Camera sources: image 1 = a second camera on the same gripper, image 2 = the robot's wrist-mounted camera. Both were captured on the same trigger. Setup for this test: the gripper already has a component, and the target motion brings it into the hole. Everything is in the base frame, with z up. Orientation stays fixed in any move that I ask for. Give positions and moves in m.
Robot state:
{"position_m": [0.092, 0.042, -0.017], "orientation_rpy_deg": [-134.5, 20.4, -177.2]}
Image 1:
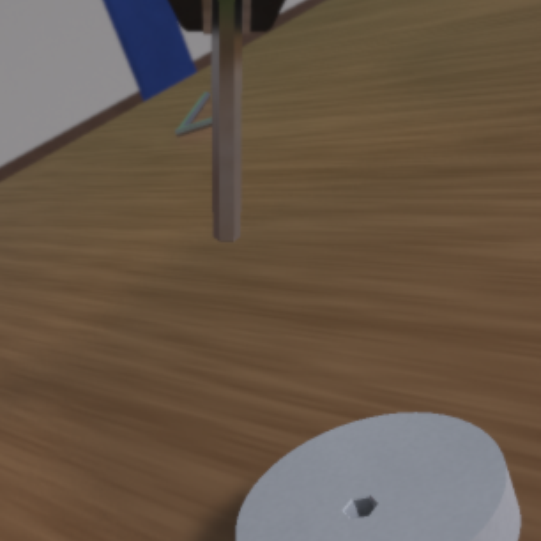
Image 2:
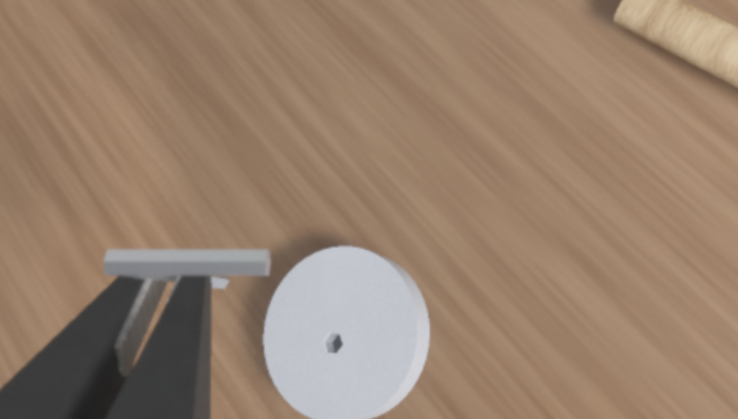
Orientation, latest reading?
[-134.5, 20.4, -177.2]

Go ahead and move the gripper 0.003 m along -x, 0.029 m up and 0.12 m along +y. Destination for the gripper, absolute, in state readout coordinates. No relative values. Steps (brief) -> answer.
Now at [0.092, 0.042, -0.017]
Move by [-0.003, 0.120, 0.029]
x: 0.092 - 0.003 = 0.089
y: 0.042 + 0.120 = 0.162
z: -0.017 + 0.029 = 0.012
Answer: [0.089, 0.162, 0.012]

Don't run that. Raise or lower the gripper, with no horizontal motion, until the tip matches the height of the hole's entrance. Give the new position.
[0.092, 0.042, -0.051]
